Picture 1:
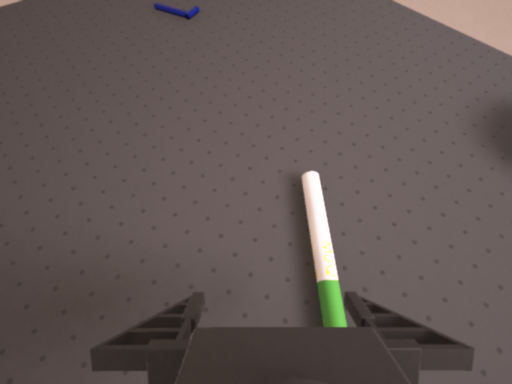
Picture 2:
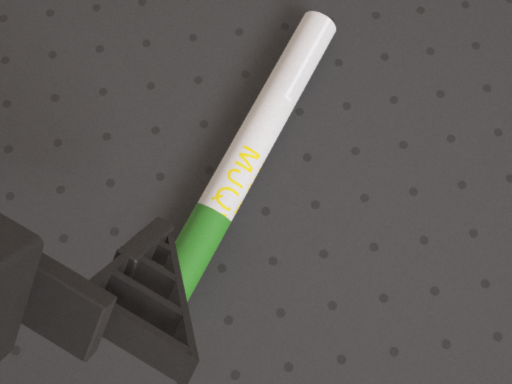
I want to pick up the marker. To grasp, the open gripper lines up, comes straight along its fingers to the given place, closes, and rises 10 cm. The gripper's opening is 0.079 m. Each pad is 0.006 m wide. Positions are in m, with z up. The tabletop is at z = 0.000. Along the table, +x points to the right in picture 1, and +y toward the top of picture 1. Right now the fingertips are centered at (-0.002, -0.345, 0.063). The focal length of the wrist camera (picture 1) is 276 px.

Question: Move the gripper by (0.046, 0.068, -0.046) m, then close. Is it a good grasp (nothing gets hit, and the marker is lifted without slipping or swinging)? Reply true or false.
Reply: false

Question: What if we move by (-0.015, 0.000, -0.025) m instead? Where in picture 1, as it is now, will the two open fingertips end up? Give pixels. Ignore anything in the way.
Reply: (188, 306) and (310, 305)

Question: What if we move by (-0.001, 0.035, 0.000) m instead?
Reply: (208, 240) and (332, 239)

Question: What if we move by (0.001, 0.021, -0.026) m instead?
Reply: (215, 273) and (330, 273)

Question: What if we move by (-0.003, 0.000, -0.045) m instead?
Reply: (210, 311) and (322, 310)

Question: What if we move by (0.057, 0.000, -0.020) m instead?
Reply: (300, 304) and (425, 304)

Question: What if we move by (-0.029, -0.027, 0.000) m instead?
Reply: (144, 353) and (297, 352)

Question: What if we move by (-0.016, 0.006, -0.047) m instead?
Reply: (194, 302) and (303, 302)
